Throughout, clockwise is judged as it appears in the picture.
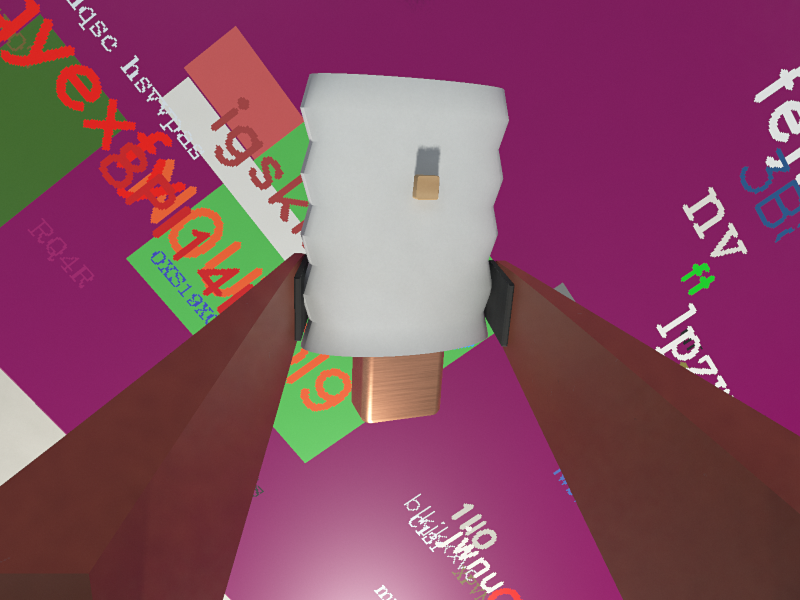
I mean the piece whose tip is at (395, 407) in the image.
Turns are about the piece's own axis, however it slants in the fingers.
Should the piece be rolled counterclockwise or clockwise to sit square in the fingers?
clockwise
